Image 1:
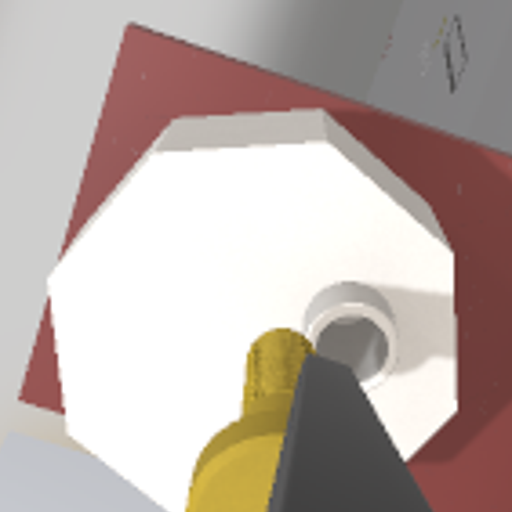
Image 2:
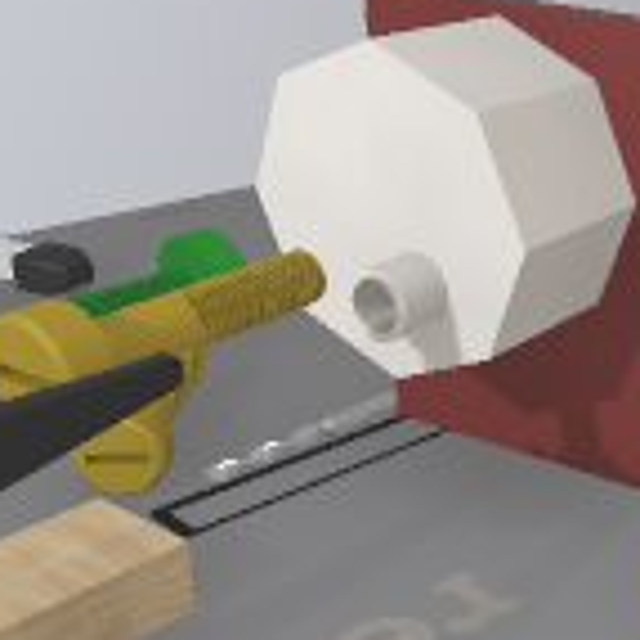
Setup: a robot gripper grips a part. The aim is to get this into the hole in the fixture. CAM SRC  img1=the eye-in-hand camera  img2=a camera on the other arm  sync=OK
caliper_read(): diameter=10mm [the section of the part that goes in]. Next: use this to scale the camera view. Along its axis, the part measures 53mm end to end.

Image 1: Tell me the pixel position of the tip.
(282, 360)

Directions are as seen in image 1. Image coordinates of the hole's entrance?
(352, 349)

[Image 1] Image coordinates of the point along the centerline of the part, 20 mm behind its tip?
(281, 411)

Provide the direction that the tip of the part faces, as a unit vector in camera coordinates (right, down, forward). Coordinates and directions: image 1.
[0.00, -0.35, 0.94]

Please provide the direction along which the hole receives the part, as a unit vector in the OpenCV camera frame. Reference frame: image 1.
[0.00, -0.35, 0.94]

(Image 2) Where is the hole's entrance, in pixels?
(374, 307)

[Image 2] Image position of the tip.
(306, 275)

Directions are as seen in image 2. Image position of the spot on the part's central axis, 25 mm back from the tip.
(188, 318)

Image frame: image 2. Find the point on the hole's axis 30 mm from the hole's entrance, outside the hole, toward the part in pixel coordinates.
(248, 359)

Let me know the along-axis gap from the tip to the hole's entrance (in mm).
15.3 mm

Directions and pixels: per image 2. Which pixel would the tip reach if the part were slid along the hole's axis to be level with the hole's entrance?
(368, 252)

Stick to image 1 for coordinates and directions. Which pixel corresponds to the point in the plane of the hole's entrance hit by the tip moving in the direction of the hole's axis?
(282, 328)

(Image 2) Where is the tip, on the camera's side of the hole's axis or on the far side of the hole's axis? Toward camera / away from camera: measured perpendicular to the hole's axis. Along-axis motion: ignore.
camera's side
